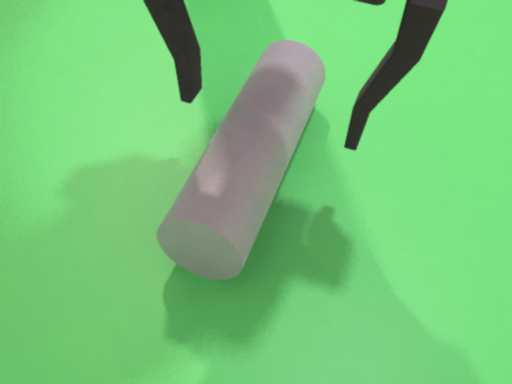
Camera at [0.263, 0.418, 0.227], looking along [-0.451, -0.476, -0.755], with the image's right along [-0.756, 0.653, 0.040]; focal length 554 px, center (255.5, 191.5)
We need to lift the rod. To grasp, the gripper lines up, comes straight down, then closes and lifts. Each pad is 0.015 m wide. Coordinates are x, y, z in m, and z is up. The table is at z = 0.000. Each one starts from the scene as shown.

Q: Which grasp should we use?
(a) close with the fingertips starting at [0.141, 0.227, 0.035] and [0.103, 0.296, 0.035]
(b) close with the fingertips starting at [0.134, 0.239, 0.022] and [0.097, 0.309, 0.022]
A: (b)

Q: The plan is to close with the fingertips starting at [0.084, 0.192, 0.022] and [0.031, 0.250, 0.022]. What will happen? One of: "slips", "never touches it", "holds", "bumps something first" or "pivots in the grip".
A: slips

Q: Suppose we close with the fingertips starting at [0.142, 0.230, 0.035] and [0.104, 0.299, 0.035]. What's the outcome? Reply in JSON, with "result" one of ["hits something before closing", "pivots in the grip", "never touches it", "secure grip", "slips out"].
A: {"result": "slips out"}

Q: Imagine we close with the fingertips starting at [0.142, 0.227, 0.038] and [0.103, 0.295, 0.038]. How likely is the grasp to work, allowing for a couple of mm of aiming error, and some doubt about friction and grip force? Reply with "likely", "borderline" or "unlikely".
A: unlikely

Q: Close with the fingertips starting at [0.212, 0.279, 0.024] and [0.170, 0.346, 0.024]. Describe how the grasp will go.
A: The fingers miss it, and close on air.

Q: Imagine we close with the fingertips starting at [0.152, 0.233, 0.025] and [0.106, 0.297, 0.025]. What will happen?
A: It's held firmly, and lifts cleanly.

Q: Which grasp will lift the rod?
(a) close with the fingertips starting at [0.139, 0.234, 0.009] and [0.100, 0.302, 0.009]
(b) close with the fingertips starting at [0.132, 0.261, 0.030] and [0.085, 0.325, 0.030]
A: (a)
